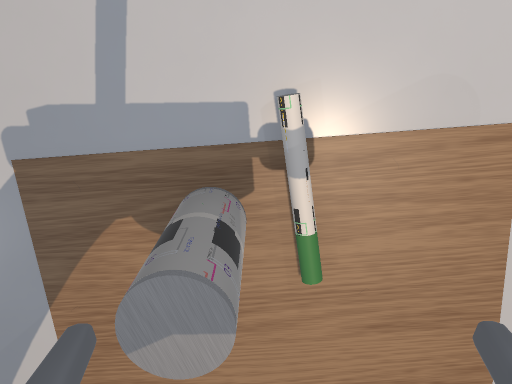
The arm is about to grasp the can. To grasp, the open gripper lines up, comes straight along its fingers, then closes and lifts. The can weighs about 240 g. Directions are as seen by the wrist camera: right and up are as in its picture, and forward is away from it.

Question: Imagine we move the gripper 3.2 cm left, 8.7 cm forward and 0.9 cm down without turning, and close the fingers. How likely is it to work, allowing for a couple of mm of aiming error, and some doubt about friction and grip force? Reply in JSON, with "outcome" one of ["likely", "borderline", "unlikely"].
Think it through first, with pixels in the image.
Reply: Open fingertips: (99, 289) and (315, 288)
Their height above the table: 10.5 cm
Way in: clear.
The fingers overlap it by 3.2 cm from their tips.
Width at the pads: 5.5 cm
Once gripped, the pads press on it head-on.
Weight: about 240 g
Center of mass: (198, 260)
The pads can hold that.
Answer: {"outcome": "likely"}

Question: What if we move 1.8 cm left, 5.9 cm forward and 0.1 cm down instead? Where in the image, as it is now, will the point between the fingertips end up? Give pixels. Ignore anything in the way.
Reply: (233, 287)

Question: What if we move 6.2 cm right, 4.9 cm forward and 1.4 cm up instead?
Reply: (425, 255)
